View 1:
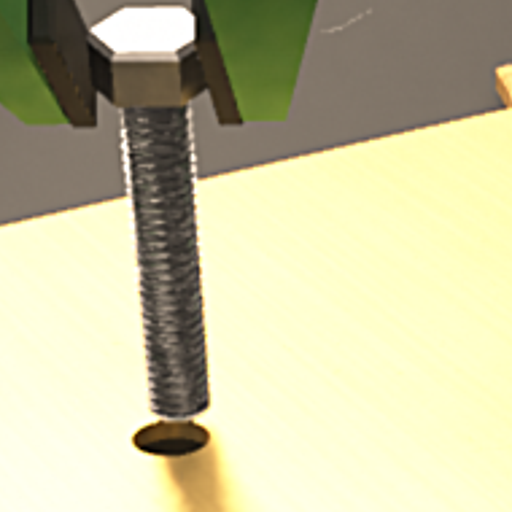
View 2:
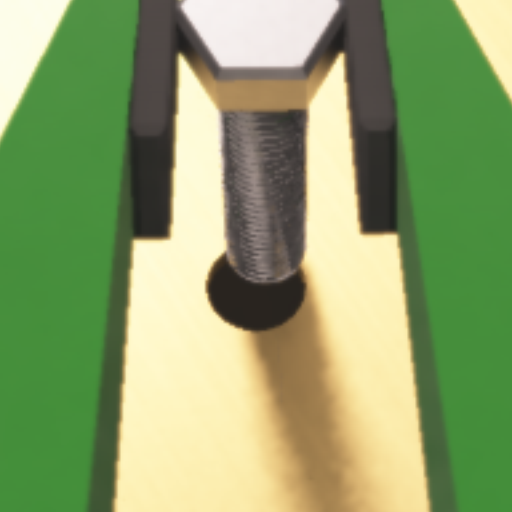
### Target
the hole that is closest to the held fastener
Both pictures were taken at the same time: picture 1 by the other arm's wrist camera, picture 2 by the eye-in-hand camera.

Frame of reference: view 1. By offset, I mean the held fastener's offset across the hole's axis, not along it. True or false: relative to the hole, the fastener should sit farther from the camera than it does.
False

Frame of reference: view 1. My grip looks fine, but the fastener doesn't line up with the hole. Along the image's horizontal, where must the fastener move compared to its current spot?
To the left of it.

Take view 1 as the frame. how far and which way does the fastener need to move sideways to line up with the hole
1 mm left

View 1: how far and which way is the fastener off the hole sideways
1 mm right

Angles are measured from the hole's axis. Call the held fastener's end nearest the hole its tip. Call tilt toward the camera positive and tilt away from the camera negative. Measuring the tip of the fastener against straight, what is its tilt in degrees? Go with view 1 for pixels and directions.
-4°

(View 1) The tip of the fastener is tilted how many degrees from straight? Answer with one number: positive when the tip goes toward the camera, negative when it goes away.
-4°
